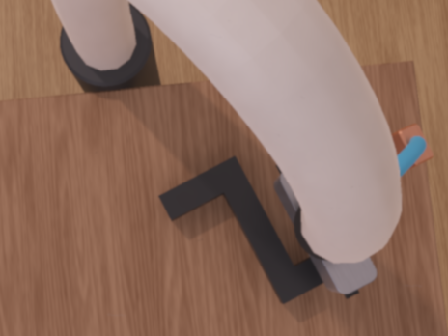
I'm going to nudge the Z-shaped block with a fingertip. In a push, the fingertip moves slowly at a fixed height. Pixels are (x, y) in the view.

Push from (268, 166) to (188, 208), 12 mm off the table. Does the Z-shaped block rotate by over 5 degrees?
Yes
